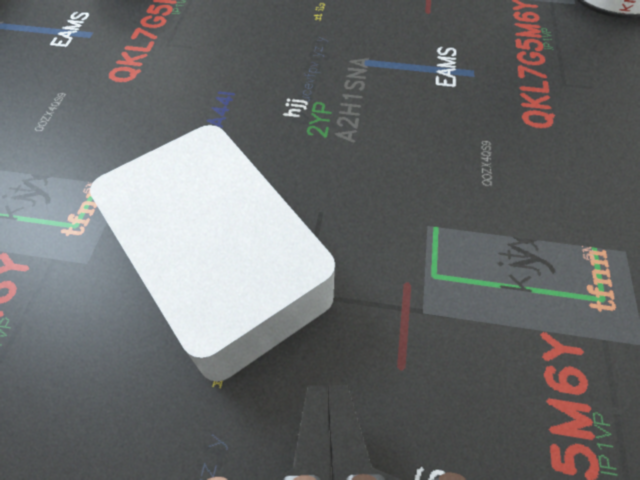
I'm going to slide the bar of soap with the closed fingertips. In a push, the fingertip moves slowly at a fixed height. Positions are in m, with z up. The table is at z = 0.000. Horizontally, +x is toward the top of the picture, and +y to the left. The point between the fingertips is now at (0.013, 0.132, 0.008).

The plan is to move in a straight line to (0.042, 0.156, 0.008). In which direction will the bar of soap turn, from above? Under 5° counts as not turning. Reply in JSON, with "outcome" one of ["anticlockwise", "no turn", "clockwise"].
{"outcome": "no turn"}

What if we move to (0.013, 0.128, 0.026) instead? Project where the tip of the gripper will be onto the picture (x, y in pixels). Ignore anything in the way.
(342, 407)
